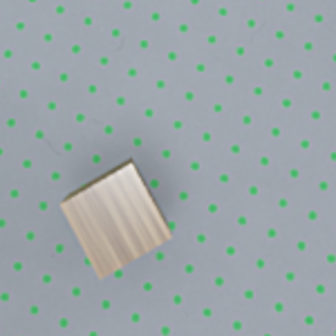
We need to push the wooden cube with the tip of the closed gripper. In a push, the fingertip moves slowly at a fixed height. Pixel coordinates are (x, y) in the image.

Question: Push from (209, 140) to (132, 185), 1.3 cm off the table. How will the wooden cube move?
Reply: It slides, and turns counterclockwise by about 20° (seen from above).
